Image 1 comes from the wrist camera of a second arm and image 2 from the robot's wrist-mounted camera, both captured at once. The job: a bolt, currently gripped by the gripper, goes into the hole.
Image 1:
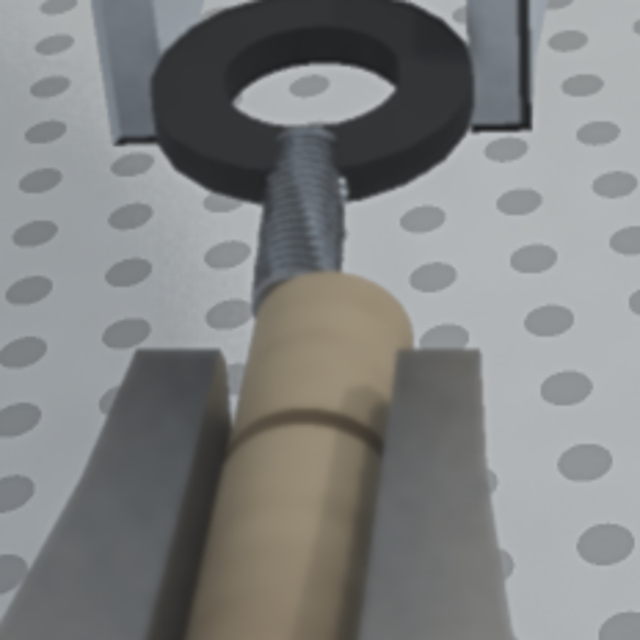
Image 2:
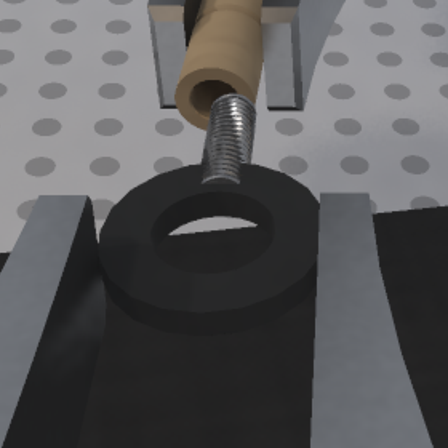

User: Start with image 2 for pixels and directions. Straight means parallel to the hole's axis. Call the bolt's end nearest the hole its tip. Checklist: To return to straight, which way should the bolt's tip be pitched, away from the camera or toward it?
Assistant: The tip should be pitched 4° toward the camera.

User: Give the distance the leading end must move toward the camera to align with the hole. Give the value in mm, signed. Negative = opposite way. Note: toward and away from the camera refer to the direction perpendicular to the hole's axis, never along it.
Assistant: -0.6

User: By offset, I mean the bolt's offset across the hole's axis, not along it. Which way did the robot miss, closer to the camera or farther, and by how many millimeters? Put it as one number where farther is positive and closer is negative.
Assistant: -0.6 mm

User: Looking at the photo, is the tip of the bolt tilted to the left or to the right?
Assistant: To the left.
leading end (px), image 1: (294, 309)
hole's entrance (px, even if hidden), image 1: (333, 336)
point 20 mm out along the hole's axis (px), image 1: (372, 96)
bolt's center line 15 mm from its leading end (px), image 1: (312, 113)
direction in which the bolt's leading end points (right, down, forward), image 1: [0.05, 0.54, -0.84]
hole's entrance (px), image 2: (214, 100)
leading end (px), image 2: (233, 111)
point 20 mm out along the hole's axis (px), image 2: (173, 271)
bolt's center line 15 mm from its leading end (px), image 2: (216, 228)
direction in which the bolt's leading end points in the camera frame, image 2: [0.01, -0.46, 0.89]
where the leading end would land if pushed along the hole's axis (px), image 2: (236, 99)
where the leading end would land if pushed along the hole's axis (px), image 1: (290, 333)
